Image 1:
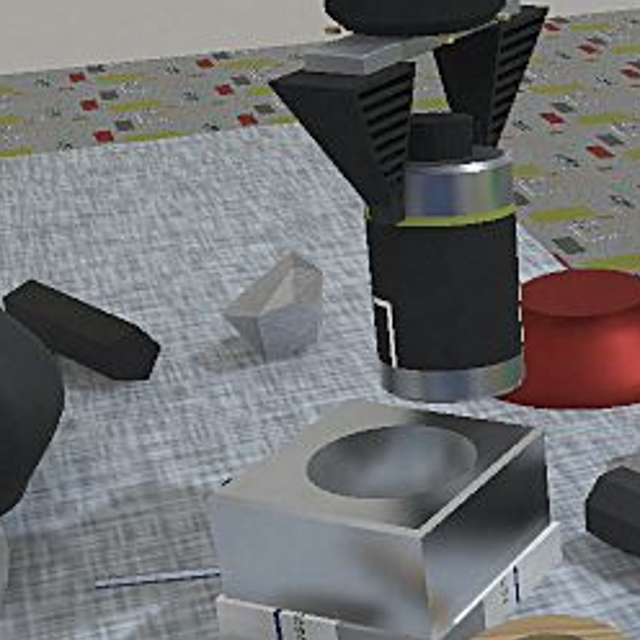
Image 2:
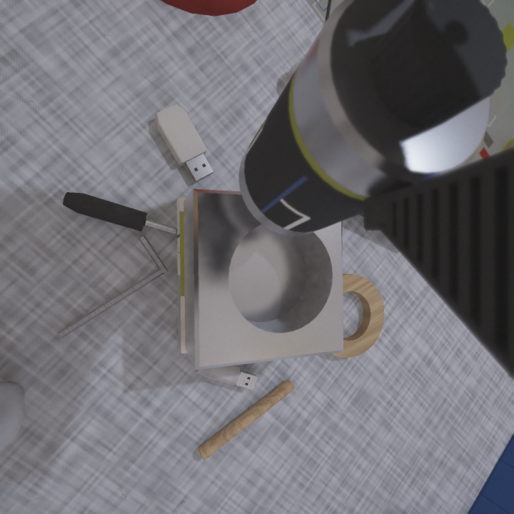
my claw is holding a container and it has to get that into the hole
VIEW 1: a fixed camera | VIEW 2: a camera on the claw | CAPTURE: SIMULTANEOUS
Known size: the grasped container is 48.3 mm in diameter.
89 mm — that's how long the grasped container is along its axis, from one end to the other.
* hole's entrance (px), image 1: (391, 460)
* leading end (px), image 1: (453, 383)
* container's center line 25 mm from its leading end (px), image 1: (448, 311)
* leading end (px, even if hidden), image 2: (290, 183)
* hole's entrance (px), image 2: (283, 276)
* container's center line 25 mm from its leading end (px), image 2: (315, 162)
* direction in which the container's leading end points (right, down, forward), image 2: [-0.28, 0.11, 0.95]
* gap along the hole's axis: 9.4 mm
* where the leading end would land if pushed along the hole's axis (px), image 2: (281, 187)
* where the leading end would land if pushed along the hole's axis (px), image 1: (456, 409)
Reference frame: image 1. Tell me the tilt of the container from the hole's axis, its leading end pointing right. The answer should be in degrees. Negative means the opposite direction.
-1
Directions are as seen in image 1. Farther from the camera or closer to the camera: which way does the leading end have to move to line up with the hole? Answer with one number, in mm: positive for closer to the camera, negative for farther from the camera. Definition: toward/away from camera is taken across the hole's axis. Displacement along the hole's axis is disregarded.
35.6
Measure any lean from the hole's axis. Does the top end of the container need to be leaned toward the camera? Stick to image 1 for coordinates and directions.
Yes
